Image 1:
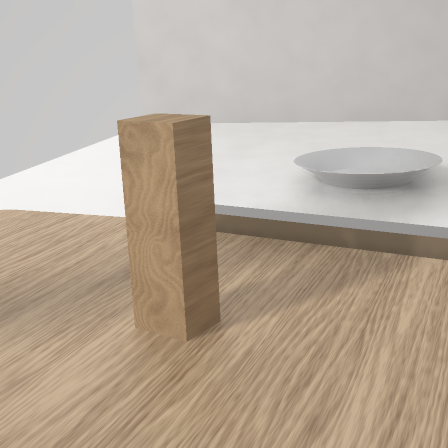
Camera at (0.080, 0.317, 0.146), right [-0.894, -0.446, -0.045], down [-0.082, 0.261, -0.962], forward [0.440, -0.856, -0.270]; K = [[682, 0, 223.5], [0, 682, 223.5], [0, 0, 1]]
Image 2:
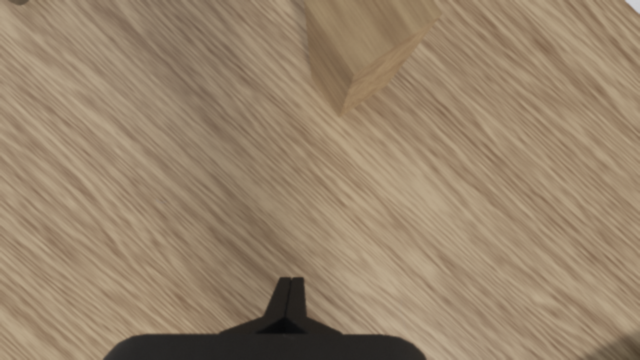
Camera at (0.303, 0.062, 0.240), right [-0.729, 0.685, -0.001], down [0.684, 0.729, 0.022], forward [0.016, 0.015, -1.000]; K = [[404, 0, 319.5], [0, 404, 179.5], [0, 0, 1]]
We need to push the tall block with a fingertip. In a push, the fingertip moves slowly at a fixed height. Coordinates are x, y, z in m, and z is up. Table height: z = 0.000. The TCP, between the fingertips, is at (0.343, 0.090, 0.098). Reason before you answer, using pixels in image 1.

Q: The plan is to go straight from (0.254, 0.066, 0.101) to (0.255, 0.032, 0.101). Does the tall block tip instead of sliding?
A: Center of mass: (171, 225)
Path: (130, 142) to (167, 131)
The push is 0.101 m up, and the edge of the base is 0.015 m past the center of mass.
Tipping takes table friction over about 0.1, and most tables have more.
Answer: Yes
